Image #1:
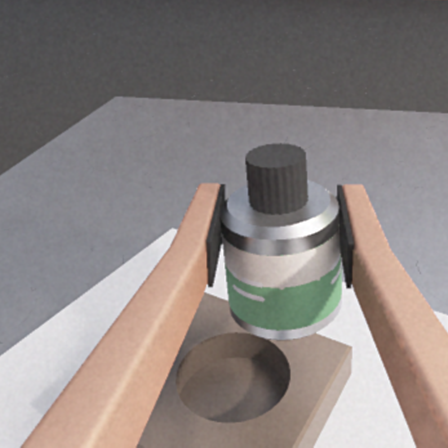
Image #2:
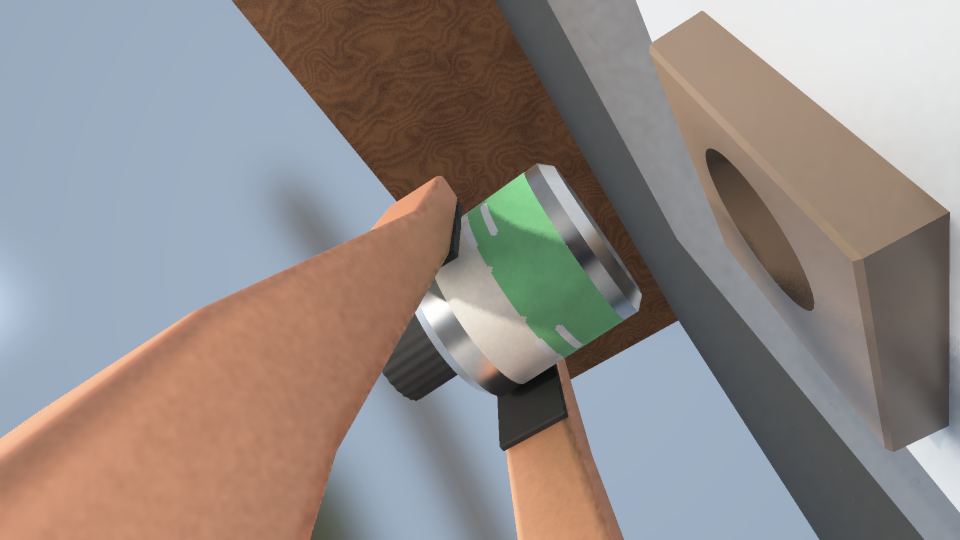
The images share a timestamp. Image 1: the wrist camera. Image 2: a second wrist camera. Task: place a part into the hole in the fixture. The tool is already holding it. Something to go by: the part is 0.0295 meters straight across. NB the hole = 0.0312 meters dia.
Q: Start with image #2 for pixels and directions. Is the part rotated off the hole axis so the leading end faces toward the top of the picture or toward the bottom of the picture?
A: Up

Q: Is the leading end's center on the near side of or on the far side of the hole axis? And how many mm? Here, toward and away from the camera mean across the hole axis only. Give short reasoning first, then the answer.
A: Image #2: leading end at [598, 229], hole at [756, 229]
Image #1: leading end at [285, 305], hole at [233, 373]
Let g be the gap along the axis, d the offset away from image #2's camera, and s the offset downward in image #2
s ≈ -13.0 mm
In image #2 it looks 20.6 mm out along the axis: 0.98 g + 0.18 d + 0.01 s = 20.6
In image #1 it looks 14.8 mm out along the axis: 0.72 g + 0.66 d - 0.19 s = 14.8
Solving: g = 22.2 mm, d = -5.5 mm
So: 5.5 mm to the near side

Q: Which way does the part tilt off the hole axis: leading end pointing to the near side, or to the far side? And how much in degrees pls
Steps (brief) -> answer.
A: If it were straight, the part would be seen about 90° from end-on
It's seen about 92° from end-on
Its back end leans 92 - 90 = 2° to the far side, so its leading end points to the near side
So: 2° to the near side
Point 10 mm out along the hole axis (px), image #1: [232, 342]
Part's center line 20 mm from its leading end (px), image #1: [281, 237]
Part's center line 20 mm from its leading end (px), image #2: [499, 295]
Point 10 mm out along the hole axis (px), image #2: [702, 259]
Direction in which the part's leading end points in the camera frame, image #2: [0.81, -0.55, -0.21]
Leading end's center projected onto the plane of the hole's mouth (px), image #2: [719, 157]
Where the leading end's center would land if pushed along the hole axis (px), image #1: [285, 374]
